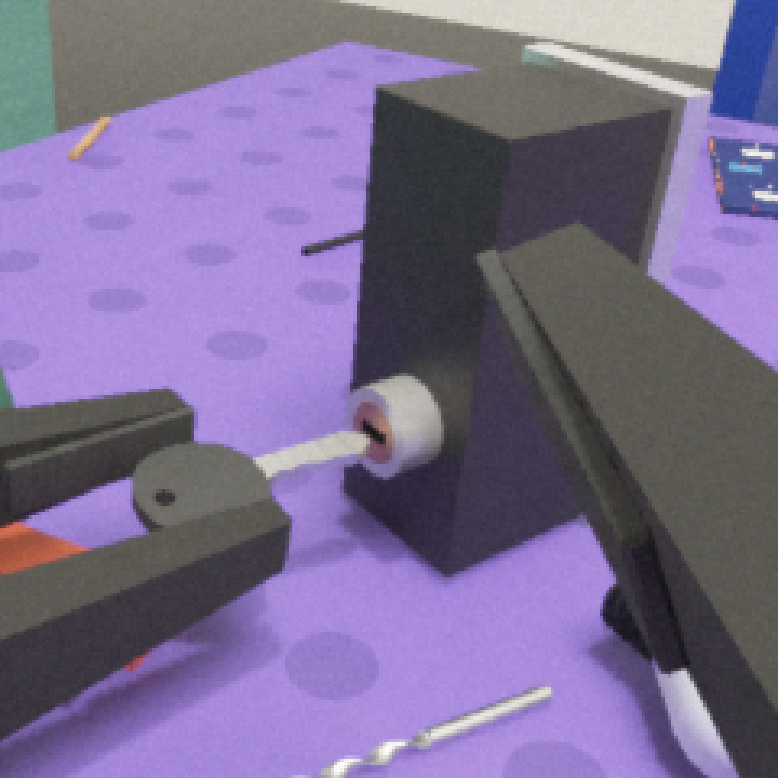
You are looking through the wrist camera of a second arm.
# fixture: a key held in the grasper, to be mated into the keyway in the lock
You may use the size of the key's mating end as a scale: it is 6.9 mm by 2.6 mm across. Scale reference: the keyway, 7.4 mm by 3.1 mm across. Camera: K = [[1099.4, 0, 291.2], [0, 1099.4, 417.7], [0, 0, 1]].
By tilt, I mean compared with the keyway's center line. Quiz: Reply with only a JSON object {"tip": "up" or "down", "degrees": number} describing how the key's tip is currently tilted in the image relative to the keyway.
{"tip": "down", "degrees": 2}
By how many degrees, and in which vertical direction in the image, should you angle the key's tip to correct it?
2° up
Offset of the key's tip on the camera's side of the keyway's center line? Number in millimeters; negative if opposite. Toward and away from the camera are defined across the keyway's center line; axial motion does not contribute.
-1.1
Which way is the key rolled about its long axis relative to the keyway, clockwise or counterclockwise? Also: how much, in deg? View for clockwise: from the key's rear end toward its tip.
Hard to tell from this view: somewhere between 22° clockwise and 17° counterclockwise. A closer look or another angle would help.
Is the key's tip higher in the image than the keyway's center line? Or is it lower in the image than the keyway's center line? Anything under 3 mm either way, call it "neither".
neither
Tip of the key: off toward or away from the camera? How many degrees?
Toward, 3°
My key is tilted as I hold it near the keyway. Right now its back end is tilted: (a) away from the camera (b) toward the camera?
a
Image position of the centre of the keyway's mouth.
x=373, y=433
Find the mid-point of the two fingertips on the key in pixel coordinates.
x=230, y=472
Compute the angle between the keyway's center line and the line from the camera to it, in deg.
56°
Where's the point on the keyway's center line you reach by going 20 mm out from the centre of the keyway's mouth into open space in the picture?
x=290, y=462
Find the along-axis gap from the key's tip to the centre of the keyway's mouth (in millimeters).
1.8 mm
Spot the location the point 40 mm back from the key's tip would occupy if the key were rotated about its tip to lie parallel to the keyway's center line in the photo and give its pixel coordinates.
x=190, y=505
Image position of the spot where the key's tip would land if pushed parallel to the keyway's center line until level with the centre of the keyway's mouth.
x=372, y=440
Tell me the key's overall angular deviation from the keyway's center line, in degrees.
3°
